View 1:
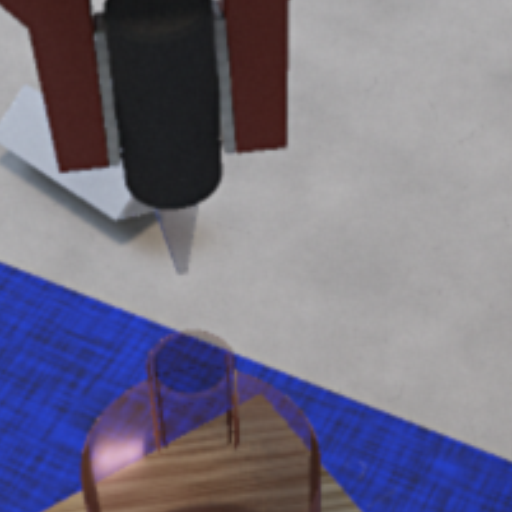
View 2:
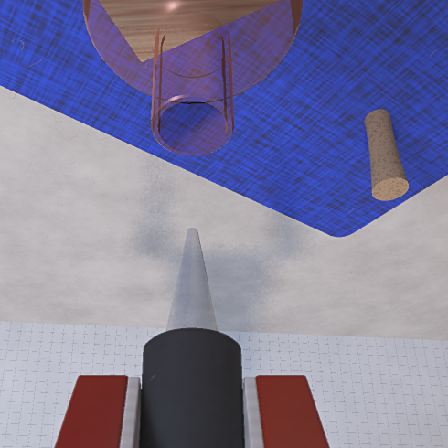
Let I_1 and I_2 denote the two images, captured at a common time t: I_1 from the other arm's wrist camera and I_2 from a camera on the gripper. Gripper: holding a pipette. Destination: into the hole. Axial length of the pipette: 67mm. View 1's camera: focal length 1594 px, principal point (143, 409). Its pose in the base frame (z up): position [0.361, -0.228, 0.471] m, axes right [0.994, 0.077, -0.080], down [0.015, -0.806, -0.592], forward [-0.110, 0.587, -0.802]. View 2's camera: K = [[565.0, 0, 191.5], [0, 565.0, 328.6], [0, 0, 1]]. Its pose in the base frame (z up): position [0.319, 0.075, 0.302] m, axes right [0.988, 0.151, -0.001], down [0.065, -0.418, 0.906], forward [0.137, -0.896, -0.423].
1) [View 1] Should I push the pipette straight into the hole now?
Yes. It's lined up and straight, so guide it straight in.

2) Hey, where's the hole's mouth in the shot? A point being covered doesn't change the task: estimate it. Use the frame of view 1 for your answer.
(190, 363)

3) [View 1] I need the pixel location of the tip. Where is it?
(182, 271)

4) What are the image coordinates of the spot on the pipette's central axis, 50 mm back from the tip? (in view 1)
(164, 78)

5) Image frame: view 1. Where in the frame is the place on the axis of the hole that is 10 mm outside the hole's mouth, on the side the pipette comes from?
(188, 333)

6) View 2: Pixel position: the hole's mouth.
(192, 128)

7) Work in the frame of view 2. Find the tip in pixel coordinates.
(192, 230)

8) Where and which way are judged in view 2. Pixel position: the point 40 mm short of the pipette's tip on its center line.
(192, 420)

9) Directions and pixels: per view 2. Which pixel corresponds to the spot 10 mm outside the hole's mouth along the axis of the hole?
(192, 162)

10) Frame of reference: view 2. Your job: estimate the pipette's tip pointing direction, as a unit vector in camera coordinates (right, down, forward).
[0.00, -0.91, 0.42]

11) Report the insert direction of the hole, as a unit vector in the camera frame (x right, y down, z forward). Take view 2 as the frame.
[0.00, -0.91, 0.42]

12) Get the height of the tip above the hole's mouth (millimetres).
28.6 mm

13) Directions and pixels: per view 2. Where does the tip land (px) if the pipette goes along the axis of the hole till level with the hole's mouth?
(192, 125)

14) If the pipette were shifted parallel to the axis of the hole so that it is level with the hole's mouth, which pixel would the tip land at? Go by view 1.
(190, 360)

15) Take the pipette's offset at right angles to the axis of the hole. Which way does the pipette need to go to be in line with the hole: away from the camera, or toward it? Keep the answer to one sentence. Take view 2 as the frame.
It needs to go away from the camera.

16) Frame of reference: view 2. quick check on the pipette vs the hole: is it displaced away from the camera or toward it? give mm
toward the camera, 0.8 mm

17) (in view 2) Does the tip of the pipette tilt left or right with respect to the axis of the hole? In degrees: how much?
0°

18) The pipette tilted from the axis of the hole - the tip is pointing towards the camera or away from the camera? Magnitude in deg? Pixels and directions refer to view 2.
0°
